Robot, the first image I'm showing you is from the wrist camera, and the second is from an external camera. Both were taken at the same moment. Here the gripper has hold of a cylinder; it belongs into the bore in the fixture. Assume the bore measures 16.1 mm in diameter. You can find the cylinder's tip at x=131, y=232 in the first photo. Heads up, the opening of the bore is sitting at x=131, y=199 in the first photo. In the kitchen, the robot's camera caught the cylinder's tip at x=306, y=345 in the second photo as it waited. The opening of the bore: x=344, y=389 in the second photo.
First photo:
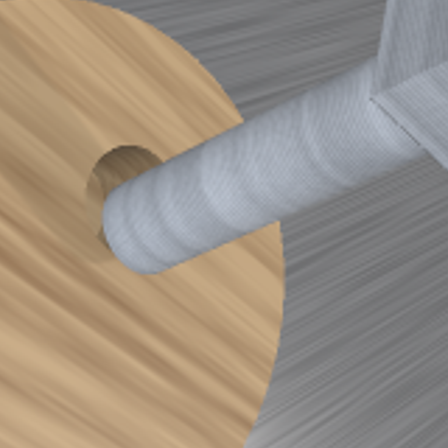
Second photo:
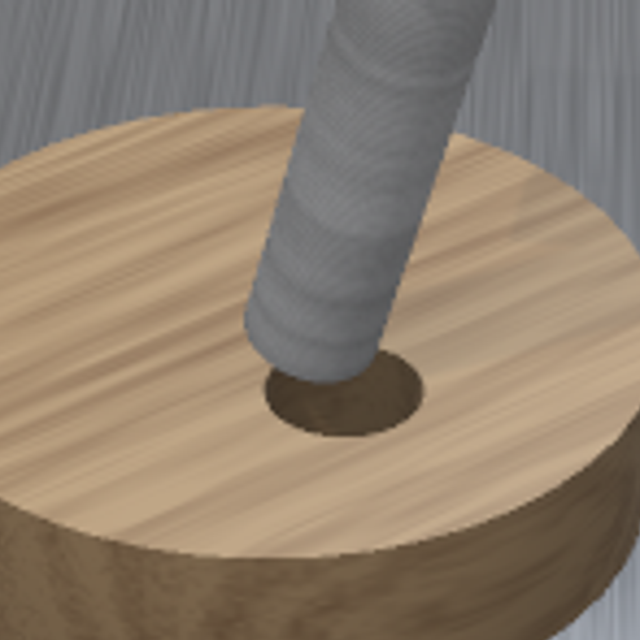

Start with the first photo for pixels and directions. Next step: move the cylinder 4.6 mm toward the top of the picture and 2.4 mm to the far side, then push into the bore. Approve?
No. Tilt the cylinder's tail end 15° toward the bottom of the picture and 6° to the near side, pivoting on its tip. Then make that move, and push it straight in.
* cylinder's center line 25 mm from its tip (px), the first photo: x=257, y=172
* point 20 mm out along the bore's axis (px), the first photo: x=223, y=191
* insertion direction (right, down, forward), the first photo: [-0.76, 0.14, 0.63]
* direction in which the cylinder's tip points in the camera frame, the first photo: [-0.78, 0.39, 0.50]
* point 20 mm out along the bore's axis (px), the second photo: x=346, y=212
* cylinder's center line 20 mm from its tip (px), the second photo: x=354, y=194
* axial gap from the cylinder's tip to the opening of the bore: 2.7 mm
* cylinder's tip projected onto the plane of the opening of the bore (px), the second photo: x=306, y=368
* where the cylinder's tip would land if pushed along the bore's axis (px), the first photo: x=119, y=233

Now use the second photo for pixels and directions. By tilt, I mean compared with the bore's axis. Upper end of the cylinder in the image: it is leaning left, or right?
right
